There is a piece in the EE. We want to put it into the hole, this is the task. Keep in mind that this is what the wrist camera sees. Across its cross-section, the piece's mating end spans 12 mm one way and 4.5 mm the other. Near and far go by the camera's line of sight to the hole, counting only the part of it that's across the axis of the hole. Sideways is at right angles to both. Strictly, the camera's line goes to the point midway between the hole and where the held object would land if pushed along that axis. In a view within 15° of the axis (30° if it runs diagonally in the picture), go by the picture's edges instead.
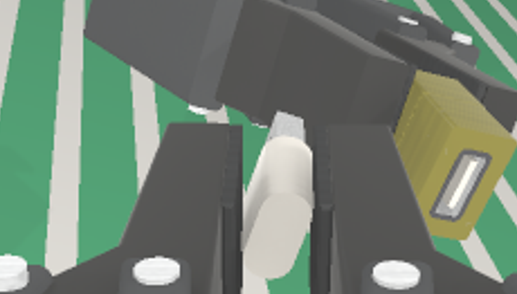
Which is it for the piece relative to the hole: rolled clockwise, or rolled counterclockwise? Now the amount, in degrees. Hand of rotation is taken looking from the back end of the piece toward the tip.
counterclockwise, 2°

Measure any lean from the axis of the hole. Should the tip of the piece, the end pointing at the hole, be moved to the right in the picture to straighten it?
No

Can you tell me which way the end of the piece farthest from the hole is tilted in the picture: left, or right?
Left

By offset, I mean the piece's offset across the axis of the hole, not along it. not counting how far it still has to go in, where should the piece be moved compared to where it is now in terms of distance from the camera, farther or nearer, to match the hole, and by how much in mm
farther, 29 mm

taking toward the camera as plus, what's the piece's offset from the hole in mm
+29 mm

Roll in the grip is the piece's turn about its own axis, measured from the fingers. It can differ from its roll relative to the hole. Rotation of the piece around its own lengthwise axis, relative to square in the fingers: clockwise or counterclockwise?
clockwise

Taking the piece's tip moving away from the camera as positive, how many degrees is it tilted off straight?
14°

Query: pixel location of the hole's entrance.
(460, 185)

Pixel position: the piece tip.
(278, 147)

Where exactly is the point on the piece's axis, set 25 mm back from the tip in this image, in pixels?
(277, 220)

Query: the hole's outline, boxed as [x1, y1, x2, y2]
[434, 153, 486, 216]

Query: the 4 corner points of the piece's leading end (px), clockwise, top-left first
(277, 110), (304, 118), (279, 183), (252, 175)

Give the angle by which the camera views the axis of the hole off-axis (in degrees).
41°

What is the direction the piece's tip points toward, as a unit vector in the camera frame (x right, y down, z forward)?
[0.03, -0.46, 0.89]

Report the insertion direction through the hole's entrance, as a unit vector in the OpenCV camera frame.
[-0.25, -0.54, 0.80]

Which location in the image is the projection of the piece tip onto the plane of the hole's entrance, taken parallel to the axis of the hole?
(276, 144)
